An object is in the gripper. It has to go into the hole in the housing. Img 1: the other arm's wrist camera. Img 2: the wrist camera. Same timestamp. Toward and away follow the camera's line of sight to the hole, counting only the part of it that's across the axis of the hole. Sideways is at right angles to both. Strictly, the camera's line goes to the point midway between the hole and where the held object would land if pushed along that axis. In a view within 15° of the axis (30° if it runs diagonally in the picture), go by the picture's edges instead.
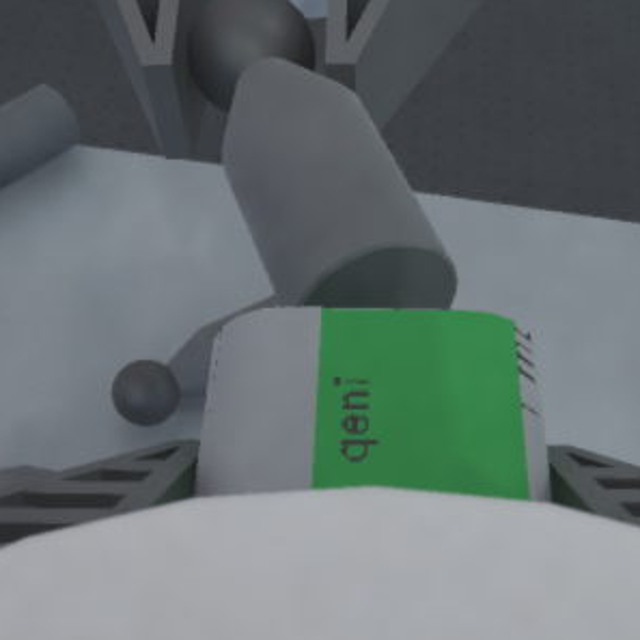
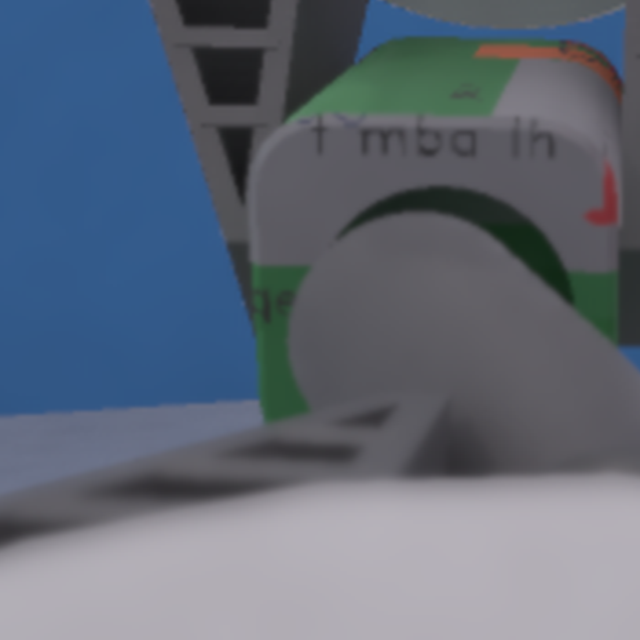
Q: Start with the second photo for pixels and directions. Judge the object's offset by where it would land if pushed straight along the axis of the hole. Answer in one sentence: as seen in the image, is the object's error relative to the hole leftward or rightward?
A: Its error is leftward.
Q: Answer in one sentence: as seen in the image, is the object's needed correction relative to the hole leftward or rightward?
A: Its needed correction is rightward.
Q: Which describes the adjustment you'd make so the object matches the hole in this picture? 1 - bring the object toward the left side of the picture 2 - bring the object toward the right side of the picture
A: 2
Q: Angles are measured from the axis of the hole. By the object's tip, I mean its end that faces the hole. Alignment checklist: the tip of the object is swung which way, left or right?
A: left
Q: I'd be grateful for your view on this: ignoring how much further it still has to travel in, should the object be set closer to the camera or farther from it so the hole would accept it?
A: farther
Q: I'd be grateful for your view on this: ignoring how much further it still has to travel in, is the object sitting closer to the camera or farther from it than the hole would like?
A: closer
